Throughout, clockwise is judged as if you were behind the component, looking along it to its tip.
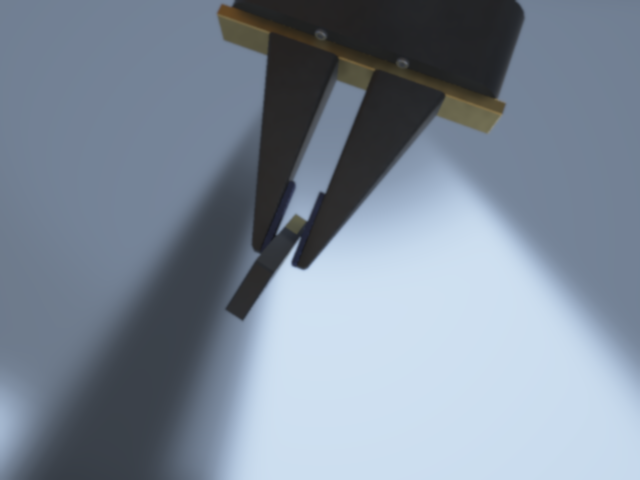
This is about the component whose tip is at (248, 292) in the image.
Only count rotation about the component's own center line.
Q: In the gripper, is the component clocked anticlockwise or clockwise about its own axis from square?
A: anticlockwise

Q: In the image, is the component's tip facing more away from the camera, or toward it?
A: toward
